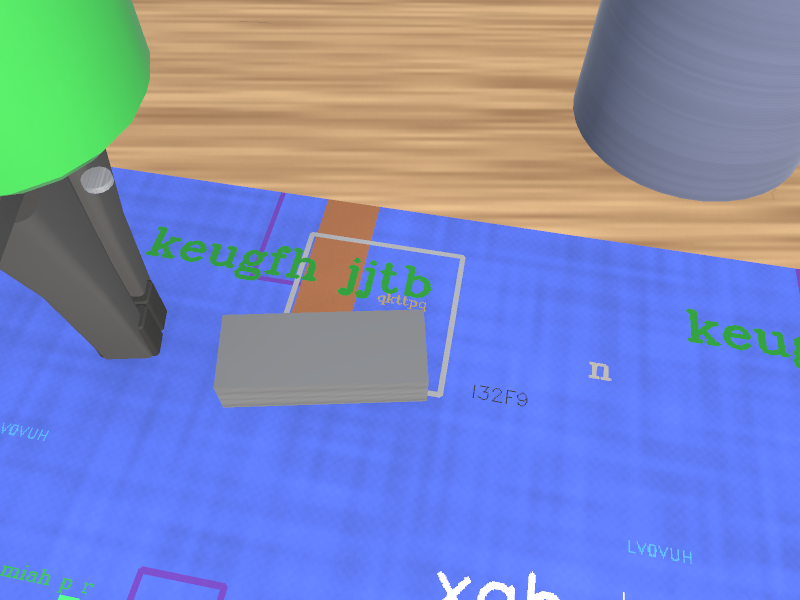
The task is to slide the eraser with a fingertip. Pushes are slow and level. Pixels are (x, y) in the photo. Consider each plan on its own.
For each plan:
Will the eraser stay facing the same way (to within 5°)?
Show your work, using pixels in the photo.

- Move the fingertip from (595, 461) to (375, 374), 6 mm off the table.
Center of mass: (324, 357)
Looking along the push, its line passes 1 mm right of the center of mass.
That leaves almost no lever to turn it.
Answer: Yes

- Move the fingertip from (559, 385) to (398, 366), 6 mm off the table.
Center of mass: (324, 357)
The line of the push goes through the center of mass.
That leaves almost no lever to turn it.
Answer: Yes
